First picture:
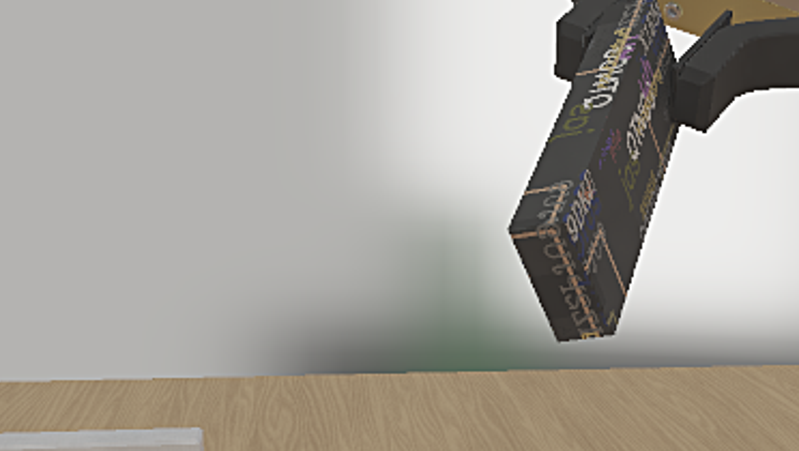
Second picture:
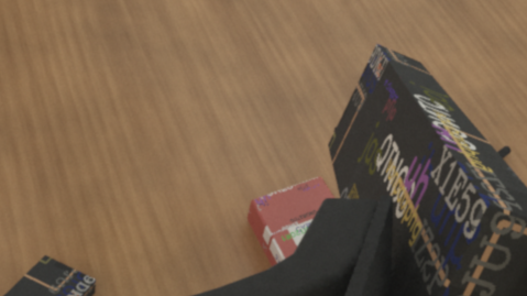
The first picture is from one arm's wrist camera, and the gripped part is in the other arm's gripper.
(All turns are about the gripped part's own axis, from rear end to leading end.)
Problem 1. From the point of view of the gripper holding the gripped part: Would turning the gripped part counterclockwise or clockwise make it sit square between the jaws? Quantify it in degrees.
Counterclockwise, 25°

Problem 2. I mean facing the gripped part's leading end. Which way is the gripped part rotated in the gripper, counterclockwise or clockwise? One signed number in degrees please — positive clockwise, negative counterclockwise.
-25

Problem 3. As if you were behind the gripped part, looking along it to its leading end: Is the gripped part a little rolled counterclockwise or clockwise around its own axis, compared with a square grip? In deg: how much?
Clockwise, 25°
